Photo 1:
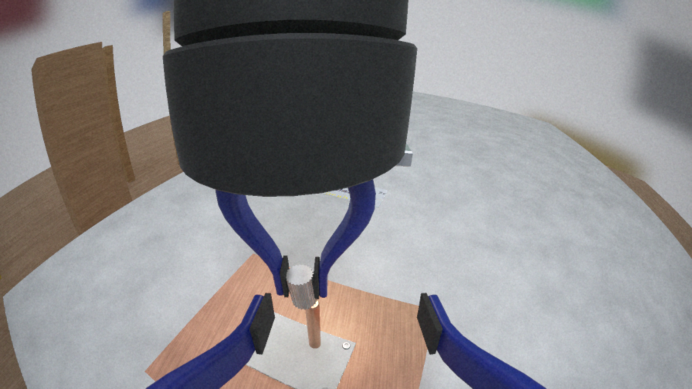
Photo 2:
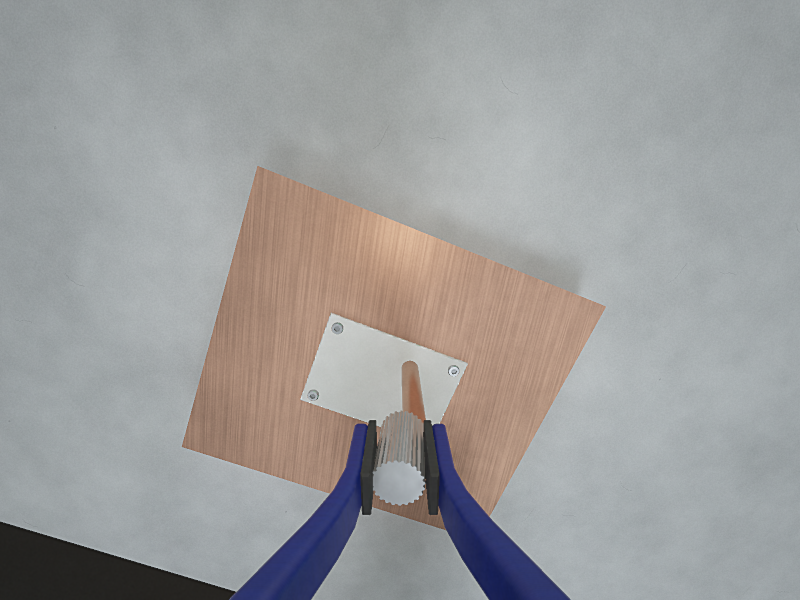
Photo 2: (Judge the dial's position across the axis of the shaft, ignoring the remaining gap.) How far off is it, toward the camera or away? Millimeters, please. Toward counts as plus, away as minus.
+1.8 mm
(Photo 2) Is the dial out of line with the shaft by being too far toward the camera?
Yes
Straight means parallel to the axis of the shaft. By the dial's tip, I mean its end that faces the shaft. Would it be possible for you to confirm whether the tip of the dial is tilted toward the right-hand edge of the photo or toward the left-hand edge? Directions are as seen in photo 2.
It is tilted toward the right-hand edge.
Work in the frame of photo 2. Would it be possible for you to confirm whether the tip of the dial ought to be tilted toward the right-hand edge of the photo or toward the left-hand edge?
It ought to be tilted toward the left-hand edge.
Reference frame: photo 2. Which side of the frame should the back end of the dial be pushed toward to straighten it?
Right
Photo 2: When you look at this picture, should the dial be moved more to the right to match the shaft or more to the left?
right
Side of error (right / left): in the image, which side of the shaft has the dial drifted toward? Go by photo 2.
Left
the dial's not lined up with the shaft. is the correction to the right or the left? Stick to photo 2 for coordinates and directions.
to the right
